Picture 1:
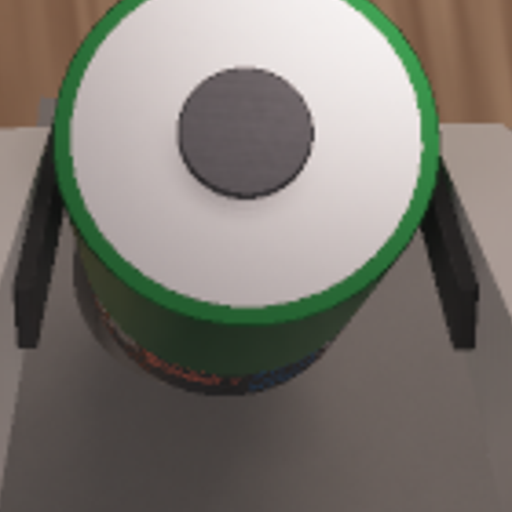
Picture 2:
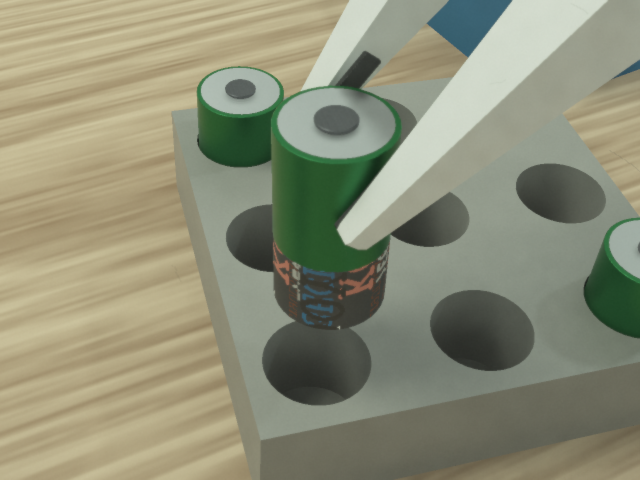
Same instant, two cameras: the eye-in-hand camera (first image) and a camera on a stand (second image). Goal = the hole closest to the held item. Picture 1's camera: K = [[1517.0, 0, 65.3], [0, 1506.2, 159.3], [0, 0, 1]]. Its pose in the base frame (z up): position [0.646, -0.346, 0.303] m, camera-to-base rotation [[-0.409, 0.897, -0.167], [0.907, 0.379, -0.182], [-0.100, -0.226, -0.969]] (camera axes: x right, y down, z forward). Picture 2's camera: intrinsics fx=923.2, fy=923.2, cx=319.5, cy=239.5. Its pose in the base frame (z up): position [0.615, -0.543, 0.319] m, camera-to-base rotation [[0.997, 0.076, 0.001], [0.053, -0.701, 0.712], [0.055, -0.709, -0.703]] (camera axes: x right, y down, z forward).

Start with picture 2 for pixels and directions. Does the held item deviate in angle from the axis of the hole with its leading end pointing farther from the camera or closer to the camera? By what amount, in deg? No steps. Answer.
1.0° closer

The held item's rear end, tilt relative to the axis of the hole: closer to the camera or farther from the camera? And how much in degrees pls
1.0° farther

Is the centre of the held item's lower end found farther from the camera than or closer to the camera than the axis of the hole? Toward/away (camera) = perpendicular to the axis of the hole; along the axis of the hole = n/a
Farther

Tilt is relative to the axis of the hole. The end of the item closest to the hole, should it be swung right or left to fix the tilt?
It should be swung left.

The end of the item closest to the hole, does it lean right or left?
It leans right.
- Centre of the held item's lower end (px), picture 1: [222, 263]
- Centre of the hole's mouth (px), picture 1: [192, 267]
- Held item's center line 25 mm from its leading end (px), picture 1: [229, 222]
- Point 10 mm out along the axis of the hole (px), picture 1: [191, 256]
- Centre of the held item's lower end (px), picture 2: [329, 288]
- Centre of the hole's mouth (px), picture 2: [316, 360]
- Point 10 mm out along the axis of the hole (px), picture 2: [318, 340]
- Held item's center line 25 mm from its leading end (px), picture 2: [331, 226]
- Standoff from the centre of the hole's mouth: 27.6 mm
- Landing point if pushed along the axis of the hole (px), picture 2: [323, 347]
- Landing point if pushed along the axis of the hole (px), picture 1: [222, 294]
